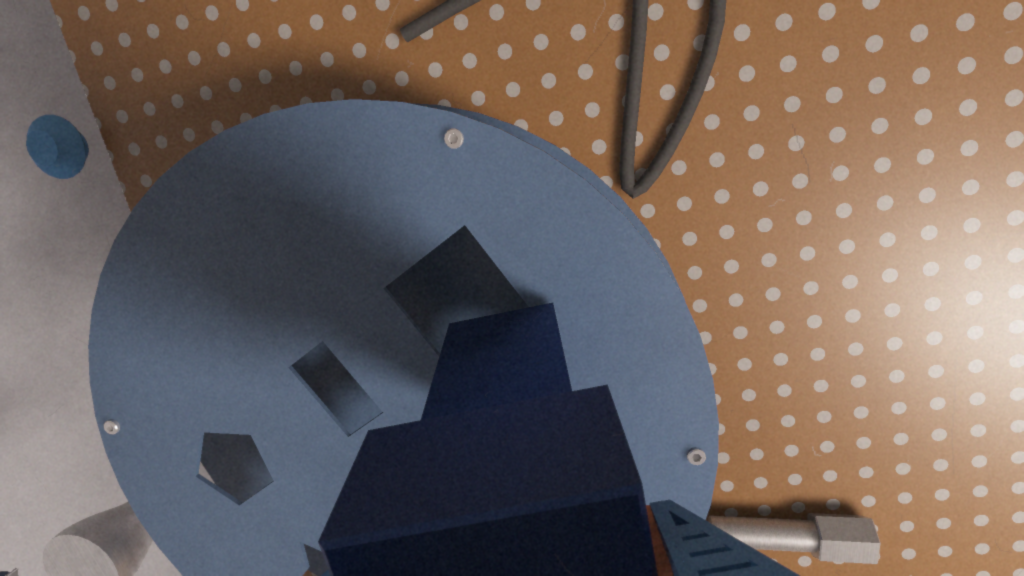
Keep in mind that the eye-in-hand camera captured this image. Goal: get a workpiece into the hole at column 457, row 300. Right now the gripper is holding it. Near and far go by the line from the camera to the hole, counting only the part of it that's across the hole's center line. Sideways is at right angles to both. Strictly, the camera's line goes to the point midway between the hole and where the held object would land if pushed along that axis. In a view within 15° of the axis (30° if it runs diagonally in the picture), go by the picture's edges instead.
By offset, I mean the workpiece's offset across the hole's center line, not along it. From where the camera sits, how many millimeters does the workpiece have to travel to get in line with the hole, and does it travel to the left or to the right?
26.6 mm, to the left
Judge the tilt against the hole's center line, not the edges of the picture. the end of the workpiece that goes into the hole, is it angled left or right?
left
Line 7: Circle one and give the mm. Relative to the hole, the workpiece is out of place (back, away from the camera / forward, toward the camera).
Back, away from the camera, 7.6 mm
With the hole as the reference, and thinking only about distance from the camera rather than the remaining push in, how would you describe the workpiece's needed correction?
Closer to the camera
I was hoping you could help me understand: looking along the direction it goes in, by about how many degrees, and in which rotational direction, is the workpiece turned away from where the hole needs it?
26.1° clockwise
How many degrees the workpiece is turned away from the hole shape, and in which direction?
26.1° clockwise
